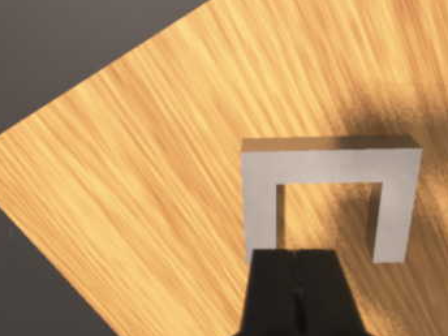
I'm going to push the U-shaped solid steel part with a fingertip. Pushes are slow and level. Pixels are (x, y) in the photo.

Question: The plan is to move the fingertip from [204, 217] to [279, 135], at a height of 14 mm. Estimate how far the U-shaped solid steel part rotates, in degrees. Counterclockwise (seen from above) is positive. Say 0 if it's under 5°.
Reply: -24
